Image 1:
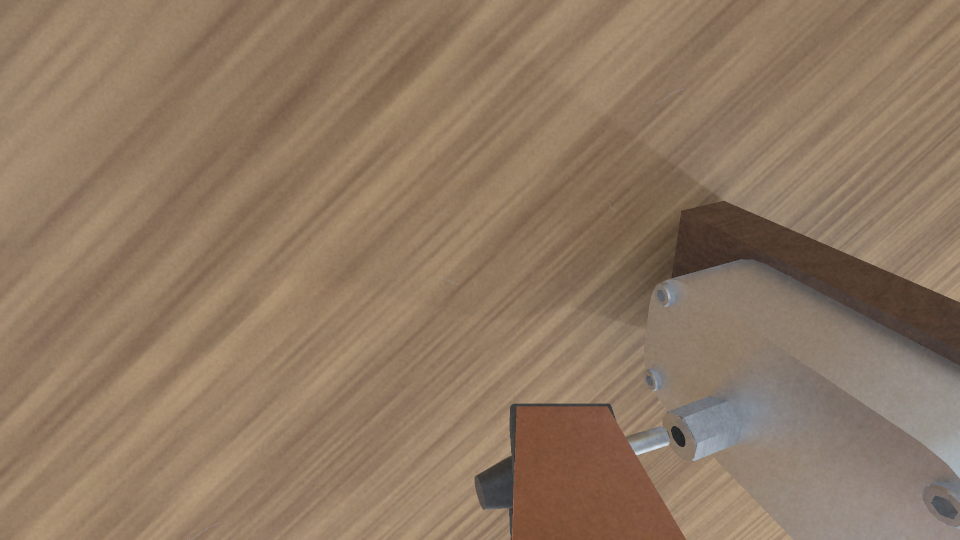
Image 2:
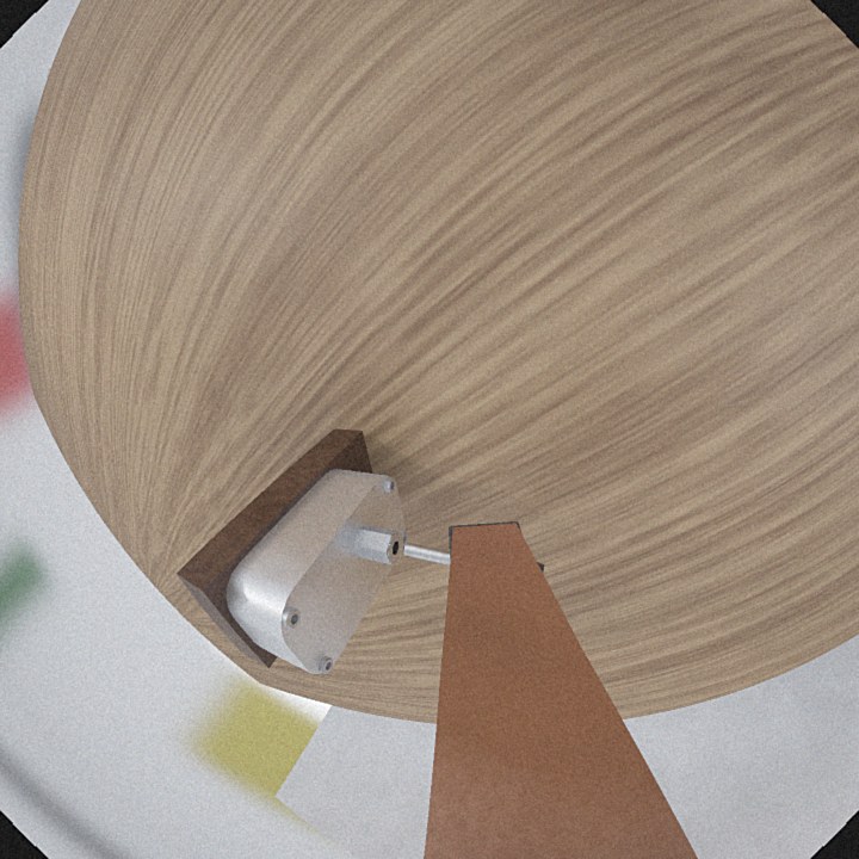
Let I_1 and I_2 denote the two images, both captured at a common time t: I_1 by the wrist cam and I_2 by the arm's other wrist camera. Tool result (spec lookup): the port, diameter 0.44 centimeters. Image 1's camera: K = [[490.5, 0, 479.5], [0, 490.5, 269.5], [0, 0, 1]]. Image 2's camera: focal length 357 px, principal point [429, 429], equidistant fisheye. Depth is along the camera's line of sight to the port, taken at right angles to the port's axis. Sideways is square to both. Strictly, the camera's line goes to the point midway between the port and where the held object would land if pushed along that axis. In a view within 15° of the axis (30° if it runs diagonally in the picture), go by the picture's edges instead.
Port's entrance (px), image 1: [678, 436]
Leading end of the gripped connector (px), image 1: [665, 435]
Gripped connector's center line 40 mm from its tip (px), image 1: [484, 491]
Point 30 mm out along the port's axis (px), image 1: [548, 485]
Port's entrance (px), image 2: [395, 548]
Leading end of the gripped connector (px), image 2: [404, 548]
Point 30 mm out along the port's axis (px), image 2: [494, 565]
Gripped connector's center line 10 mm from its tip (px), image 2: [436, 555]
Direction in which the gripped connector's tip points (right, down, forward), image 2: [-0.94, -0.11, 0.32]
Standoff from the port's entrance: 2.5 mm
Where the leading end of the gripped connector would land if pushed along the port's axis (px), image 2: [397, 546]
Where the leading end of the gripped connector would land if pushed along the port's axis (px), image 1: [675, 431]

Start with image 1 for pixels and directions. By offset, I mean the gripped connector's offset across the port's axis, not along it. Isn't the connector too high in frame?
Yes

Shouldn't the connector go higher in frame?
No

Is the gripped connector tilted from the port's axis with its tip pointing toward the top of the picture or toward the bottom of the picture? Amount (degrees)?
Down, 3 degrees

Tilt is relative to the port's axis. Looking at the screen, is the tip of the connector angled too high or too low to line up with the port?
Too low

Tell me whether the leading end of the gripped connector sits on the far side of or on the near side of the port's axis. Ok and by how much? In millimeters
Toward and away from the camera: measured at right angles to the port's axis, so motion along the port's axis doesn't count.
Far side, 0.2 mm

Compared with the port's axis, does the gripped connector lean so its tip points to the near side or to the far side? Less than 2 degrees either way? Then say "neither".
Far side

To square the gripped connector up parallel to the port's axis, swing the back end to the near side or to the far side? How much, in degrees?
Far side, 3 degrees

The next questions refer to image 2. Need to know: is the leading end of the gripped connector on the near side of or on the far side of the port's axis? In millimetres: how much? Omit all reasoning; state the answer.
Far side, 1.0 mm

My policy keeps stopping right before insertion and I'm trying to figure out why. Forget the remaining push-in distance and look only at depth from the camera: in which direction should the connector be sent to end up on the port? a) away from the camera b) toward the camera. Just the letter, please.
b

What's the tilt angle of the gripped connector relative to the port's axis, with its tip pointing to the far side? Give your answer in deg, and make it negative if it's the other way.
-3

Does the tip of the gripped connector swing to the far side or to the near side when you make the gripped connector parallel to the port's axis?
Far side
